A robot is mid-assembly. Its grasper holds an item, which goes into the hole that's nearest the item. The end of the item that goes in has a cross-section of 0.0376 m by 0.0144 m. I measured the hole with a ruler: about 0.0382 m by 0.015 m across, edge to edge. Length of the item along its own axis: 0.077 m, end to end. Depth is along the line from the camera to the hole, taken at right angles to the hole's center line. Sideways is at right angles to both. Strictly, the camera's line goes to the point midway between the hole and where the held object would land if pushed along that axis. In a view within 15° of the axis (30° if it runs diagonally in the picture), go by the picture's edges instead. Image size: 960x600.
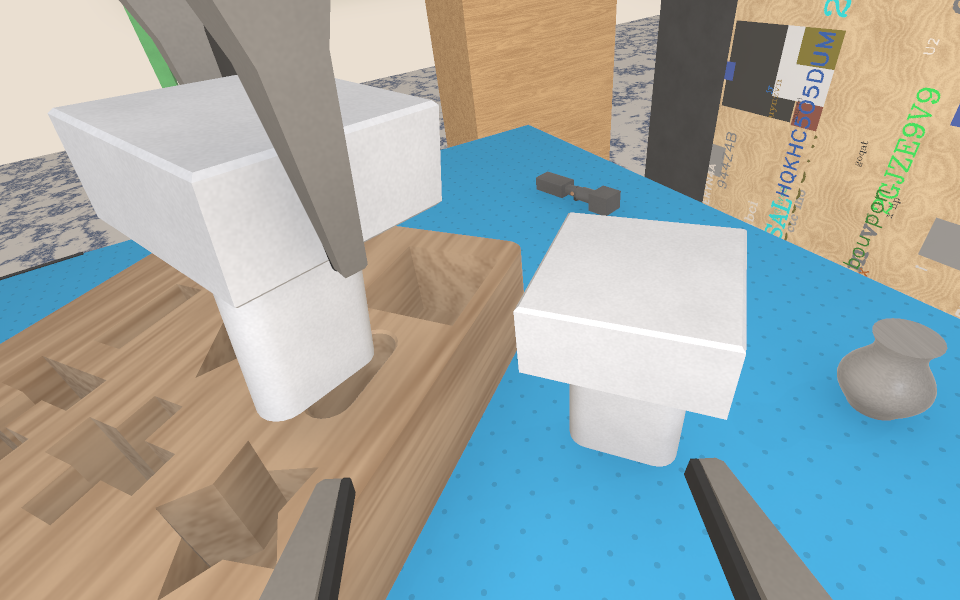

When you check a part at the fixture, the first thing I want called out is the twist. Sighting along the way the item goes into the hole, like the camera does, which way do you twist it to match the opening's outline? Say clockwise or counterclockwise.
counterclockwise
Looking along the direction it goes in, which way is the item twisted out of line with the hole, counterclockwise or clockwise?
It's twisted 13° clockwise out of line.
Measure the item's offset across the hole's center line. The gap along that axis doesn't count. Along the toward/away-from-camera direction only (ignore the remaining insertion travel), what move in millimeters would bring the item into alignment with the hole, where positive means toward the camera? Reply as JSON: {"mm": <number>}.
{"mm": -9.0}
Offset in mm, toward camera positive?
9.0 mm
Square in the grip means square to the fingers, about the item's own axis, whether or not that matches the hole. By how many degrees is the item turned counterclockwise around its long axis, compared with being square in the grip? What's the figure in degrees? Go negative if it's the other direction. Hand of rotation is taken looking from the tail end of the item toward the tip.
16
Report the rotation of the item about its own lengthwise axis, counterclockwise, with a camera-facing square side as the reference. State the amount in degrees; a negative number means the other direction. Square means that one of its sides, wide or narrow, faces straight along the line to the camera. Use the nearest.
29
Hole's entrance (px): (352, 369)
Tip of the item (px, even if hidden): (319, 379)
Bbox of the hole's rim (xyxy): [305, 331, 394, 415]
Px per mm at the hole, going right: 3.2
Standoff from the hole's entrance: 9.7 mm
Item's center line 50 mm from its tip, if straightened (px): (253, 229)
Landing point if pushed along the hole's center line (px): (329, 401)
